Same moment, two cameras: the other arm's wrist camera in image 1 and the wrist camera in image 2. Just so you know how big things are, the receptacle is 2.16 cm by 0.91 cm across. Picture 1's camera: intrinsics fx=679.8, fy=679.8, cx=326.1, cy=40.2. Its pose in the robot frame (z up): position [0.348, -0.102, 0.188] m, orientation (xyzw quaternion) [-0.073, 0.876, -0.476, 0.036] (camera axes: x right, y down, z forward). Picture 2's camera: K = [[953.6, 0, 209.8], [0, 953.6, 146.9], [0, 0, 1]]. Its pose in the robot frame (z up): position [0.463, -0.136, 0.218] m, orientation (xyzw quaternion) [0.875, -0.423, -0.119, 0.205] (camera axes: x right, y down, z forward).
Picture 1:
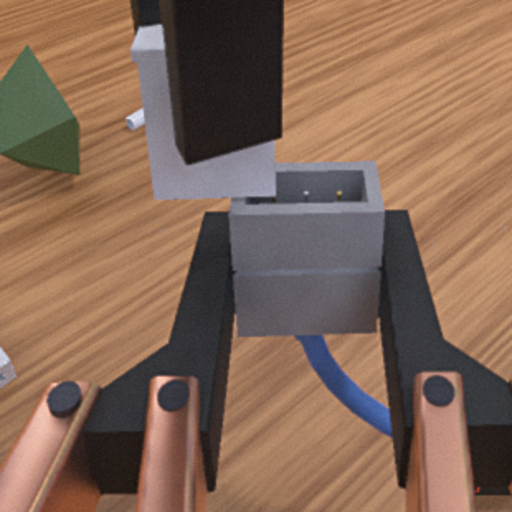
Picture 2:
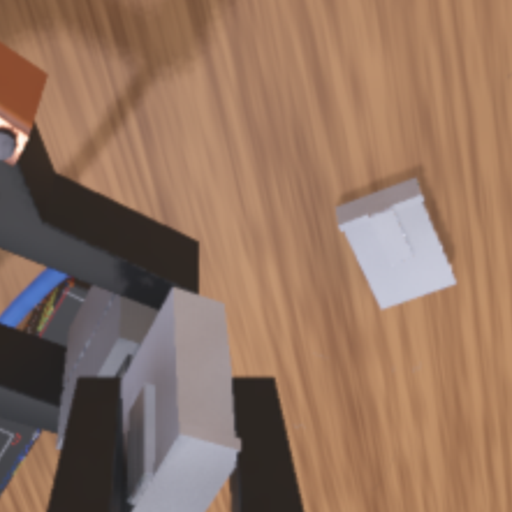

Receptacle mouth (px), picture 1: x=306, y=186
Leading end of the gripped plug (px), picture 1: x=217, y=183
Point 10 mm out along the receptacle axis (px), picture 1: x=306, y=141
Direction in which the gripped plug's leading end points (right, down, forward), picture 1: [-0.01, 0.89, 0.45]
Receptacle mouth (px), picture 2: x=126, y=407
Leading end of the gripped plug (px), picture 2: x=171, y=342
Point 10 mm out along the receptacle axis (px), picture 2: x=125, y=455
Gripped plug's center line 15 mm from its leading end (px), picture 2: x=173, y=414
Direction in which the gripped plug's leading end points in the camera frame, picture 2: [-0.06, -0.51, 0.86]
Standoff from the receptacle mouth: 1 mm
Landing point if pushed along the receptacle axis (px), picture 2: x=171, y=340
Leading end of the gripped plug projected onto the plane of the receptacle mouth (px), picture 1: x=217, y=186
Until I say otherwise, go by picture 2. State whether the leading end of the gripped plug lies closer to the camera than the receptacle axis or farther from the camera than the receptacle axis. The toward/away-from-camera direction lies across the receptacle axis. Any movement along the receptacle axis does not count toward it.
Closer
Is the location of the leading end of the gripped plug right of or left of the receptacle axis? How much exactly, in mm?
7 mm right
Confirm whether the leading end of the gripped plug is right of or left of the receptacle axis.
Right
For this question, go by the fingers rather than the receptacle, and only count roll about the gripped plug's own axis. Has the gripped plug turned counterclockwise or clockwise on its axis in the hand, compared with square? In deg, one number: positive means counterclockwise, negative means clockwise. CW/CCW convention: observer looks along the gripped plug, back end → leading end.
-23
